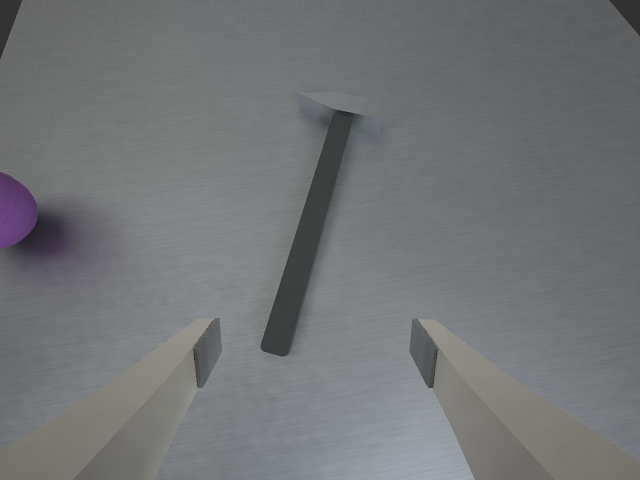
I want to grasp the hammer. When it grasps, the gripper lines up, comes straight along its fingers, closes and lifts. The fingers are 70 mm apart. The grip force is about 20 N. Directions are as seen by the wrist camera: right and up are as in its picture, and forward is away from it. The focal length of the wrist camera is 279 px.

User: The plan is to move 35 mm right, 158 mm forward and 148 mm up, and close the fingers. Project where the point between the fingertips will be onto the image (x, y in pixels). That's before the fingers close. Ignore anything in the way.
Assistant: (356, 119)

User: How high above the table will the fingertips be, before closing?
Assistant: 15 mm

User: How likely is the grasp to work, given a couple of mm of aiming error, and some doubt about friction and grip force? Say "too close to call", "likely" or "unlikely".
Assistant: too close to call

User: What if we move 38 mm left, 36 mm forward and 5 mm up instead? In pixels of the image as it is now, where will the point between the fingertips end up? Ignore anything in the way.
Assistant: (241, 301)
